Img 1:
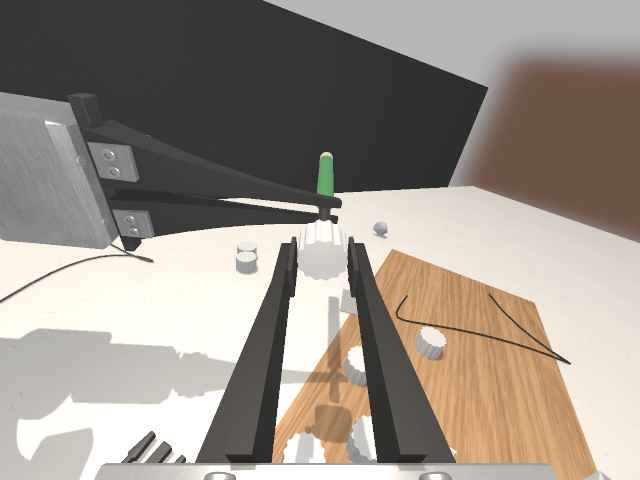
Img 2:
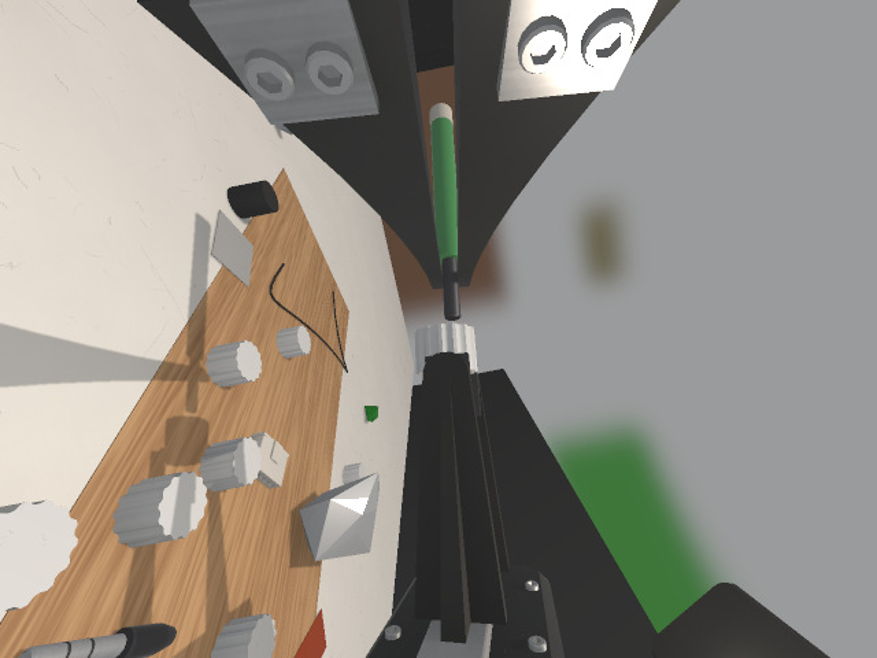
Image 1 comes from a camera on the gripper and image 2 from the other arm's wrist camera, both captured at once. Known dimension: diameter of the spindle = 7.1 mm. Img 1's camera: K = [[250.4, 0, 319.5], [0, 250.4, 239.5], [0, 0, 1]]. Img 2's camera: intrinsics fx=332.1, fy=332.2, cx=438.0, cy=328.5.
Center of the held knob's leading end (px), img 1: (322,239)
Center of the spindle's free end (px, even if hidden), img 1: (324,228)
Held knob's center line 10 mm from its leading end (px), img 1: (322,251)
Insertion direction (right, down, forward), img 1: [0.03, -0.59, 0.81]
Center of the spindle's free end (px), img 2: (452,318)
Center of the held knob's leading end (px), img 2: (444,331)
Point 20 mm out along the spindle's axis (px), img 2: (455,364)
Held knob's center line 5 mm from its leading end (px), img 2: (445,342)
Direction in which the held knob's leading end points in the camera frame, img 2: [-0.05, -0.96, 0.26]
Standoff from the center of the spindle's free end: 5.6 mm
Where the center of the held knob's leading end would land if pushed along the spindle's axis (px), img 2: (443,318)
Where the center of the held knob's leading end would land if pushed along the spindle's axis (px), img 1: (322,233)

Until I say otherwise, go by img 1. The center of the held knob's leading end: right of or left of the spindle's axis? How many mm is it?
0.7 mm left

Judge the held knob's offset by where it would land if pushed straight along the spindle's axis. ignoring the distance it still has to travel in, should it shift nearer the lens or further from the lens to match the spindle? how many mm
nearer the lens, 3.8 mm

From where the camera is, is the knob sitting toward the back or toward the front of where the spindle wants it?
back
